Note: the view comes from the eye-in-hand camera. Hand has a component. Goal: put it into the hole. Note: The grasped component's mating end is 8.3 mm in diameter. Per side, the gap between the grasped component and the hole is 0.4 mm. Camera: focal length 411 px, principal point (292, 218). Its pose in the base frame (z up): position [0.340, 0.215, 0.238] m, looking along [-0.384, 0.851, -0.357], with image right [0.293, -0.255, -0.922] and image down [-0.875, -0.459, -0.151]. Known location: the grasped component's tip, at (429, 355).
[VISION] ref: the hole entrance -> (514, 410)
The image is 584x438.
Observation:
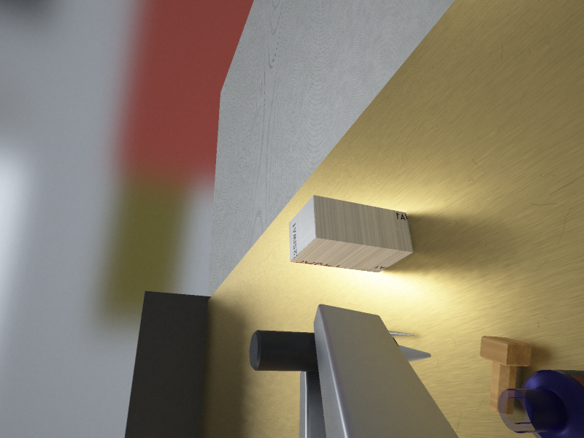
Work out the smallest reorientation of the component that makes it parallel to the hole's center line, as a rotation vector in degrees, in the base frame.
[2, 3, 0]

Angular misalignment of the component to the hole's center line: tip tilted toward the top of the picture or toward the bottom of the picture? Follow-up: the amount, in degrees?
Up, 0.2 degrees

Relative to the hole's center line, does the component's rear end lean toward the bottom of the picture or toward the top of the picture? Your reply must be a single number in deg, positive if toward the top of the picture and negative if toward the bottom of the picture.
-0.2

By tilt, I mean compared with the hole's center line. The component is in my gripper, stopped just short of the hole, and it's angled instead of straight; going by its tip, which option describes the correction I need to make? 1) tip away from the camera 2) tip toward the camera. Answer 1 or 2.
1

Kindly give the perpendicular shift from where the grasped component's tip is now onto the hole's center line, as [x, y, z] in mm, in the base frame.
[-3.2, -23.3, 0.0]

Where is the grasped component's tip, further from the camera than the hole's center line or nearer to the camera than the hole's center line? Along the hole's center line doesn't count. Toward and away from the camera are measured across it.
Further

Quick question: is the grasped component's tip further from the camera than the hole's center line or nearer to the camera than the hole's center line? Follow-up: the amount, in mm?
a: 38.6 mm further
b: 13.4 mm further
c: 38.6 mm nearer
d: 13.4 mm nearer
b

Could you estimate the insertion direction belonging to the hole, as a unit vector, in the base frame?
[0.00, 0.00, -1.00]

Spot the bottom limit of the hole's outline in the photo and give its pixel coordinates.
(516, 423)

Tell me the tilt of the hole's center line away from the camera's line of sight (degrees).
41.1 degrees

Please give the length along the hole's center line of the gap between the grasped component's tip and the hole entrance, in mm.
25.3 mm

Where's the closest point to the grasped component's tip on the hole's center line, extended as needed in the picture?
(461, 411)

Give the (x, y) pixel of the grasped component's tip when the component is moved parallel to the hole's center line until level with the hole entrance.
(478, 357)

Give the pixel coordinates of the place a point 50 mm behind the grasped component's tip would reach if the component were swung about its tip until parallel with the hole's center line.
(315, 350)

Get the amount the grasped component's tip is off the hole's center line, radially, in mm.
23.5 mm
